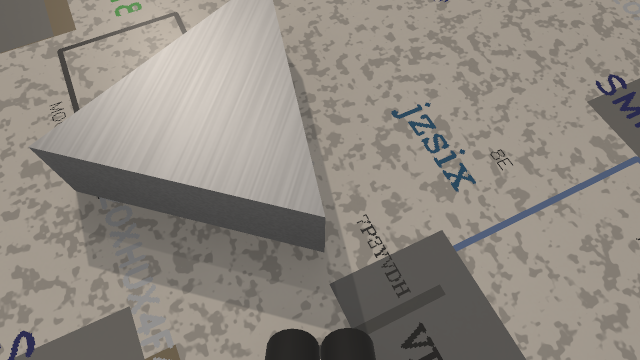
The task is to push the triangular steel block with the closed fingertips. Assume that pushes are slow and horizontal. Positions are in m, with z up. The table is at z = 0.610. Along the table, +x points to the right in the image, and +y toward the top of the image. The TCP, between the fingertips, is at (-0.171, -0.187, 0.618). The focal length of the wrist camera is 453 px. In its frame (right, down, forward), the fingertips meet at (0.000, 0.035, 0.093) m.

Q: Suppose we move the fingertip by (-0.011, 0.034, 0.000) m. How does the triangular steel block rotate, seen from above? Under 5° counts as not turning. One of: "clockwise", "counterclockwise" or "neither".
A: counterclockwise

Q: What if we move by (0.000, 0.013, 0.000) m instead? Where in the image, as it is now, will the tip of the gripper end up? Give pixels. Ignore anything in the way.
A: (320, 284)
